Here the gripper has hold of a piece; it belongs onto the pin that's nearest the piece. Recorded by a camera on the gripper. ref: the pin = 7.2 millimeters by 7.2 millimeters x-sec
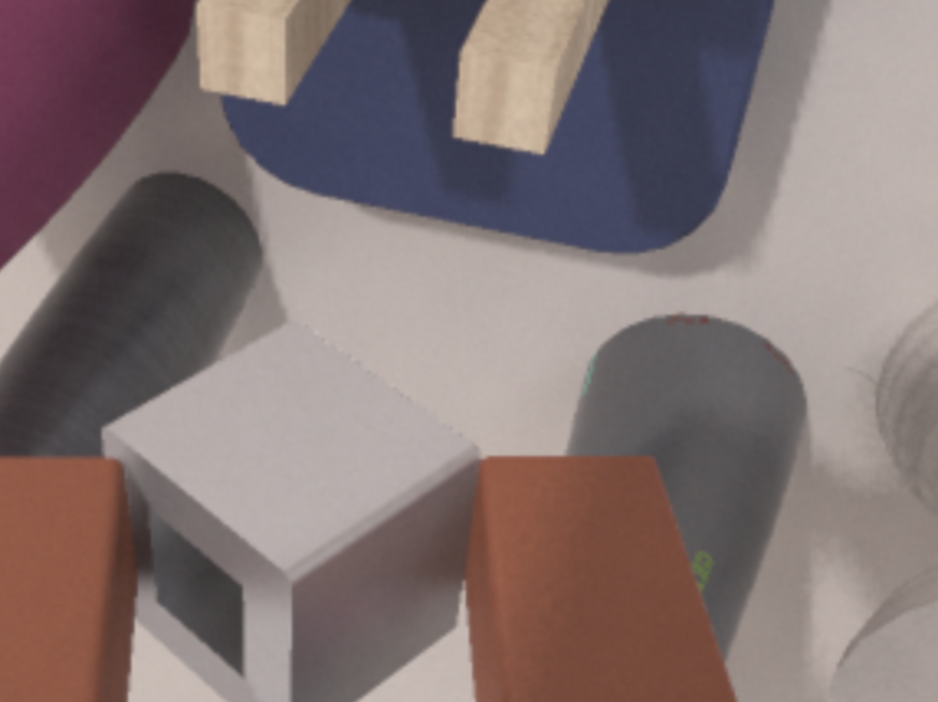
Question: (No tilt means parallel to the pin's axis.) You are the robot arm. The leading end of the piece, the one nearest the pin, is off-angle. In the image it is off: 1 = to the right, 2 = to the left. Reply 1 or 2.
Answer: 1
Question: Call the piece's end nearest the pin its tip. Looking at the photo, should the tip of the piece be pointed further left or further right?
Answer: It should be pointed further left.
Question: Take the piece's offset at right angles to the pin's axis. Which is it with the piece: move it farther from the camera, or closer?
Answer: Move it closer to the camera, 1 mm.
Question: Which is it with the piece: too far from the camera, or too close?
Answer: Too far from the camera, 1 mm.
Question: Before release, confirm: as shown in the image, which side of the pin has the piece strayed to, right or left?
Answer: Right
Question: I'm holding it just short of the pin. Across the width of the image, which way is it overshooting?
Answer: To the right.
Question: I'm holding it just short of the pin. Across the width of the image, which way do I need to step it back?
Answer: To the left.
